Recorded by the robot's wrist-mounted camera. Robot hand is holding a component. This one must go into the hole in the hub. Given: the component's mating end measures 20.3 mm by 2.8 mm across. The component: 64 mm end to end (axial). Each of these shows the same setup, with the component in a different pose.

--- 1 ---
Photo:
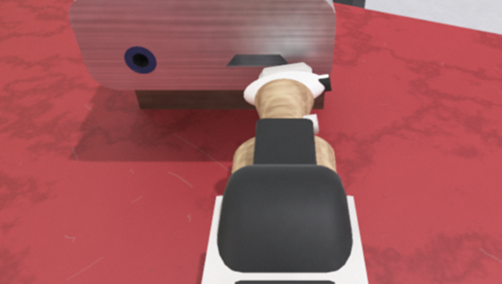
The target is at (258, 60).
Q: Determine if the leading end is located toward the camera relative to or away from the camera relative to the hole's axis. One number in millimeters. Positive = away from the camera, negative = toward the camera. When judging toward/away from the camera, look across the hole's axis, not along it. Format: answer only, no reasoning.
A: +1

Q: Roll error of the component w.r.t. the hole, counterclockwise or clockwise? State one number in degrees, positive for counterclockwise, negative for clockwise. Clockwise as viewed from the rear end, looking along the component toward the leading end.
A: +10

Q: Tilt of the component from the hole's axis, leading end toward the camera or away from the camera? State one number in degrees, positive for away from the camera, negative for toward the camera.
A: -6

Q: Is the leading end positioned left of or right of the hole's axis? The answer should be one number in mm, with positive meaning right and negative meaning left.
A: +10
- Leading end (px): (284, 68)
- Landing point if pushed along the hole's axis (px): (284, 63)
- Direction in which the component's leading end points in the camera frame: [0.00, -0.70, 0.71]

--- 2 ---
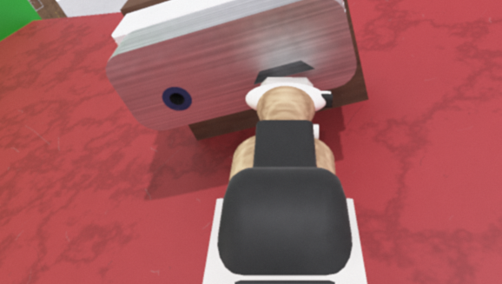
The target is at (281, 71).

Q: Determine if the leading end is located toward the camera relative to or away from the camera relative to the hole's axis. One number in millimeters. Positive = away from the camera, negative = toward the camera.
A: +2

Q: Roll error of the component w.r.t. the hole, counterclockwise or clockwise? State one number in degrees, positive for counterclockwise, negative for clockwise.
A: -17

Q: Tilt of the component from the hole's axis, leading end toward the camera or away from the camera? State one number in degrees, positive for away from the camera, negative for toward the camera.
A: 0

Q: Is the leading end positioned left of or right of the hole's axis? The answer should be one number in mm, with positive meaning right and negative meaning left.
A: +2
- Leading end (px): (287, 80)
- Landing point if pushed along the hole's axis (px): (287, 76)
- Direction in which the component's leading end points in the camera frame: [0.03, -0.63, 0.78]

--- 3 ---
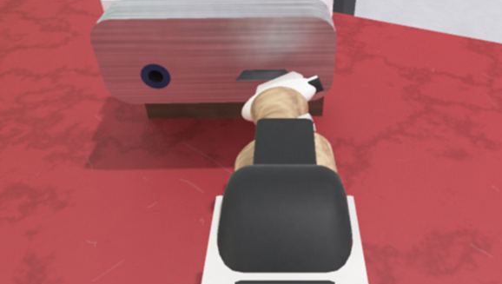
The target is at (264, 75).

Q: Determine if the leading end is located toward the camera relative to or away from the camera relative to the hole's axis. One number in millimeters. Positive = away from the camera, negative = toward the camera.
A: -4

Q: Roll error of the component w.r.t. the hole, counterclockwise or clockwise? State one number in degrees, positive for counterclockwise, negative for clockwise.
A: +24

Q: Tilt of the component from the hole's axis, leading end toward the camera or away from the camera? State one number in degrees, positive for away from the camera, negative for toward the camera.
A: +1

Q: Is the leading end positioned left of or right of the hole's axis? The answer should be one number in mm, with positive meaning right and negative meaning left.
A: +5
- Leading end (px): (277, 81)
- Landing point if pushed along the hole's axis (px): (276, 66)
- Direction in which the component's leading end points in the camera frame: [-0.06, -0.62, 0.78]

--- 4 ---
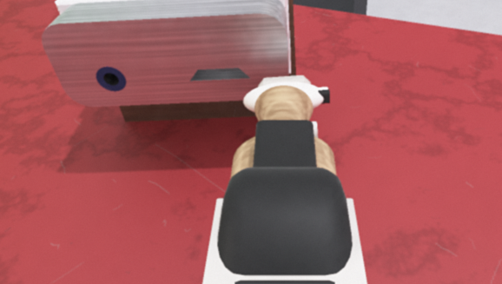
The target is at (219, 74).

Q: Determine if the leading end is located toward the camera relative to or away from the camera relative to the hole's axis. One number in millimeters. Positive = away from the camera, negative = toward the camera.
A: -8

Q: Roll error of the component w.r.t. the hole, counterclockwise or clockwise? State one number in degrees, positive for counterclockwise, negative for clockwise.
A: +2

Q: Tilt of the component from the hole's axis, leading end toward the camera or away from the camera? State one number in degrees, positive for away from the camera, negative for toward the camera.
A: 0

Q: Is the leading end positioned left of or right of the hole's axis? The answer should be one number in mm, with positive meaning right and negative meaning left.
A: +26
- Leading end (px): (283, 79)
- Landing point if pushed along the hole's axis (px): (283, 66)
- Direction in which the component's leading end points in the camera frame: [0.00, -0.63, 0.78]

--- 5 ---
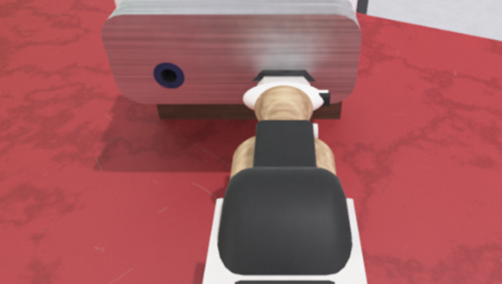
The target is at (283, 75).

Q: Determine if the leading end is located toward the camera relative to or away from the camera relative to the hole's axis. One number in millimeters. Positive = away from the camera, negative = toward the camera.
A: 0

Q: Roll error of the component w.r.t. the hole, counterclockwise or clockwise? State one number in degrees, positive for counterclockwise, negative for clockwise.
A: 0

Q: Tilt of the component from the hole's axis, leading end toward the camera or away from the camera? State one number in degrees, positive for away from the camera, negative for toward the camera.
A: 0

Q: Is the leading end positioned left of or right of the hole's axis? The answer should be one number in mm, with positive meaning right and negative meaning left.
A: 0
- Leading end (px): (283, 79)
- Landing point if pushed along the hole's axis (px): (283, 75)
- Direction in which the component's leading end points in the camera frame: [0.00, -0.63, 0.78]

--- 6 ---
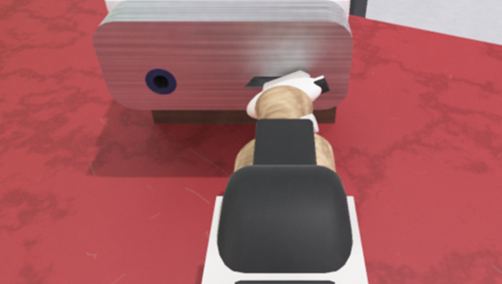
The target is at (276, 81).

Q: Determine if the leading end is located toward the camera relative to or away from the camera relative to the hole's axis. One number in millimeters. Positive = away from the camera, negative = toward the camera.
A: -2

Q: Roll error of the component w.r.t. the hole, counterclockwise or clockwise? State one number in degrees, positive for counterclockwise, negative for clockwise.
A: +23

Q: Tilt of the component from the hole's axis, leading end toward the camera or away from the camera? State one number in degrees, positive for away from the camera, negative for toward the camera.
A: 0

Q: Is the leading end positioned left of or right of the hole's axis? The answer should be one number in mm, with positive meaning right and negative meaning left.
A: +3
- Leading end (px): (283, 79)
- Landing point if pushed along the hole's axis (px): (283, 78)
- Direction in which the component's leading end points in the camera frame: [0.00, -0.63, 0.78]

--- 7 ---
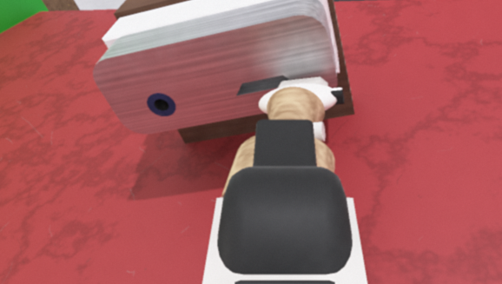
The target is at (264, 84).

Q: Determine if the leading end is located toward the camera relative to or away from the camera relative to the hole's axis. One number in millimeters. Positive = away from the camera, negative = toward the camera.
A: -4

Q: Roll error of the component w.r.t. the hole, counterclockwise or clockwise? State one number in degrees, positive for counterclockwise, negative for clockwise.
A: -2

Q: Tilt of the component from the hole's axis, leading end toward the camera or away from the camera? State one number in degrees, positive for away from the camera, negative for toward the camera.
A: 0

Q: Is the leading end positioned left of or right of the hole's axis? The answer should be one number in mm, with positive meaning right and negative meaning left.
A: +15
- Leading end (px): (301, 81)
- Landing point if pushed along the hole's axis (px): (301, 78)
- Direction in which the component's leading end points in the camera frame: [0.15, -0.61, 0.78]

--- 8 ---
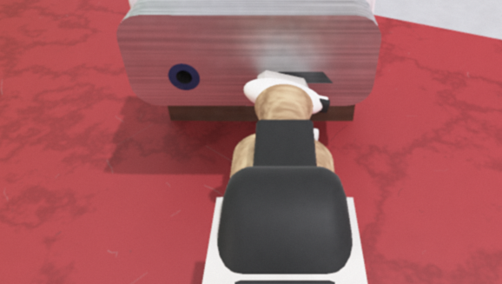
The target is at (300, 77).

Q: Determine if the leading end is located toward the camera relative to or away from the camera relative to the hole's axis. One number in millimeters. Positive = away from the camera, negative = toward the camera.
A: 0

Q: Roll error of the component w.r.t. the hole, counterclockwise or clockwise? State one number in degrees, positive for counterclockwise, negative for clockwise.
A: -14

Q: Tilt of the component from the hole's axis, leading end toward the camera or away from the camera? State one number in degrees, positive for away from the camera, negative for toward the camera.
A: -1

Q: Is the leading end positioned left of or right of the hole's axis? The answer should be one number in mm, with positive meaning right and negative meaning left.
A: -6
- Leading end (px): (284, 77)
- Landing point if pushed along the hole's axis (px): (284, 76)
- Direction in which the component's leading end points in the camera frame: [0.00, -0.65, 0.76]
